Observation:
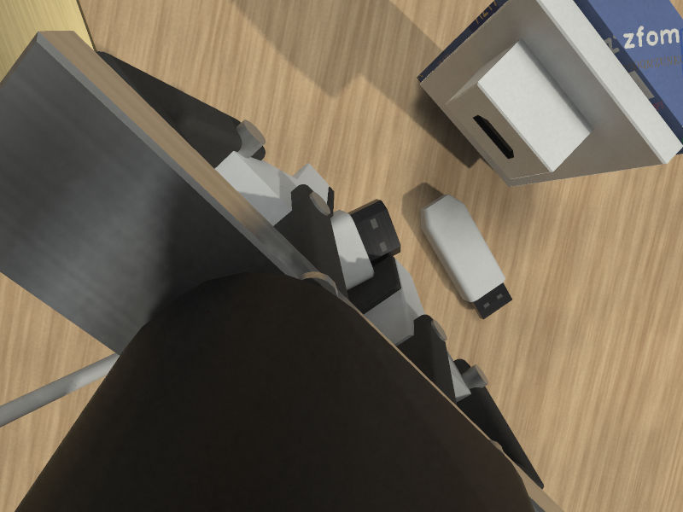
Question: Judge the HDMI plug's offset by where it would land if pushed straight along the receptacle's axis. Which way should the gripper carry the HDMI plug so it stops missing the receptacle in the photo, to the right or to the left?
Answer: It should carry it to the right.

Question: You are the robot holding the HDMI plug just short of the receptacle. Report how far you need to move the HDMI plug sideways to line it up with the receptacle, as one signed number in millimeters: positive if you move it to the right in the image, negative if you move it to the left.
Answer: +3.0 mm

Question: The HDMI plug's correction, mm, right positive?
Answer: 3.0 mm

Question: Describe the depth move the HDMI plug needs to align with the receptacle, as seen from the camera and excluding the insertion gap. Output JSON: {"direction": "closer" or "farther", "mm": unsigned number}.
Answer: {"direction": "farther", "mm": 2.7}

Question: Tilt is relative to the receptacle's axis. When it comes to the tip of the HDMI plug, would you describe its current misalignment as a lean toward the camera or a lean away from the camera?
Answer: Away

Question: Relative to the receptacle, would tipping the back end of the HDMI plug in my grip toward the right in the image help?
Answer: Yes

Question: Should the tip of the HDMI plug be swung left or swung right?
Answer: It should be swung left.
